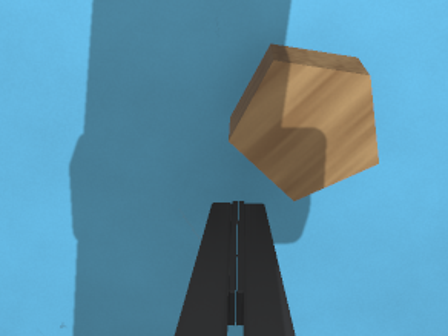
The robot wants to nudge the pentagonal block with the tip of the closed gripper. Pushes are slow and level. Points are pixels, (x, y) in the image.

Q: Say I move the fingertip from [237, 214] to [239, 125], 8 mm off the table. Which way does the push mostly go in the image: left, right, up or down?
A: up

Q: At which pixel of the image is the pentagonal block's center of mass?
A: [305, 117]

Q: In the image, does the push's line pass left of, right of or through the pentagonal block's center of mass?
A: Left of it

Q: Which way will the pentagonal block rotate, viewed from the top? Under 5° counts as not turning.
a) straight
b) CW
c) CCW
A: b
